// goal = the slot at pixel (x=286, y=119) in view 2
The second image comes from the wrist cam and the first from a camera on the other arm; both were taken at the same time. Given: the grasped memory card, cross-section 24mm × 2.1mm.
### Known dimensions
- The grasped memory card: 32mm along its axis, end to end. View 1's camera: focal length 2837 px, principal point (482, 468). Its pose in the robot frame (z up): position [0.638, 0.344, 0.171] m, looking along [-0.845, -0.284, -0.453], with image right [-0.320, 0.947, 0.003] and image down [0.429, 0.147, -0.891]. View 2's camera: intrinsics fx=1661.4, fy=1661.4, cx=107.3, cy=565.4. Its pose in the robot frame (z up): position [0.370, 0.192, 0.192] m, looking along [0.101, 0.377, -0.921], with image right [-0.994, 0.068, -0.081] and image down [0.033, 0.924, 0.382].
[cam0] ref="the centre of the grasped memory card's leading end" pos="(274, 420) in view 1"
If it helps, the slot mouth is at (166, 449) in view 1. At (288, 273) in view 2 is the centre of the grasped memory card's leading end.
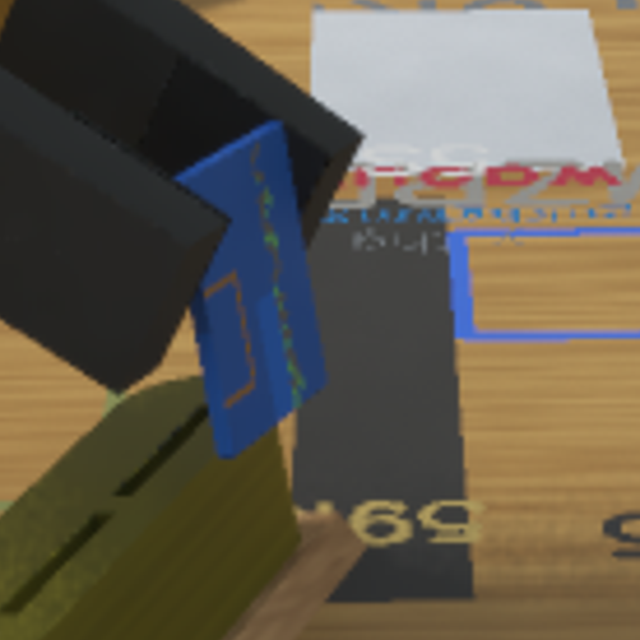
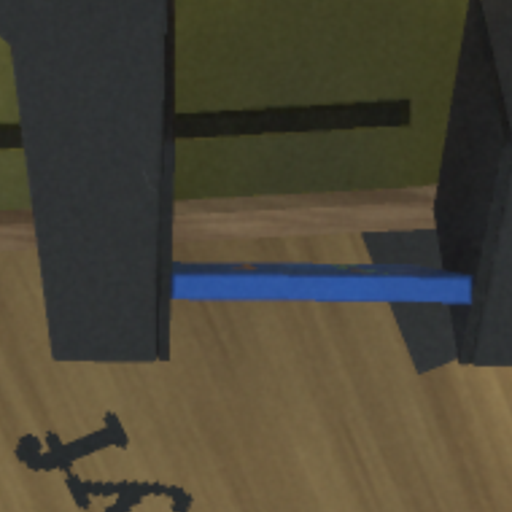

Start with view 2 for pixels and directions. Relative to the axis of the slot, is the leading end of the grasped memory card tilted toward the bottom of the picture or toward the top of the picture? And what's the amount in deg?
Down, 0.5°
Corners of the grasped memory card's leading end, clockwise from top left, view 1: (218, 458), (312, 385), (328, 384), (234, 458)
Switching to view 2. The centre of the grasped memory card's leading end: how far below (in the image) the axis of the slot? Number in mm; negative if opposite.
+14.9
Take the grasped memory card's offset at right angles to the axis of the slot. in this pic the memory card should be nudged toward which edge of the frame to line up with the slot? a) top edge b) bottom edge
a
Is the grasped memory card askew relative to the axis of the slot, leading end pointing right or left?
Left
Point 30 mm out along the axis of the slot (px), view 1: (111, 208)
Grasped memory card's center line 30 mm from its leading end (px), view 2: (319, 286)
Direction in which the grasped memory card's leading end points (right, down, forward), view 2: [0.02, -0.21, 0.98]
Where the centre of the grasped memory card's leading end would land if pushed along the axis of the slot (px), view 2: (288, 272)
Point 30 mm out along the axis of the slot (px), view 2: (291, 102)
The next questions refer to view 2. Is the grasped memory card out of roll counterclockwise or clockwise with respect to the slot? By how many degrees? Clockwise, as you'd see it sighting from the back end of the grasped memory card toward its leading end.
Clockwise, 3.6°
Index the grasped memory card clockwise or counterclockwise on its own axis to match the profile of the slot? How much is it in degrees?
Counterclockwise, 3.6°
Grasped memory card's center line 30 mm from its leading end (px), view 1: (228, 168)
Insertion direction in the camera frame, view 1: [0.16, 0.90, 0.40]
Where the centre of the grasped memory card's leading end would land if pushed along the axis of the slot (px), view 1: (280, 448)
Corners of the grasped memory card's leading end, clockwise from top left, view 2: (167, 261), (411, 264), (410, 285), (167, 283)
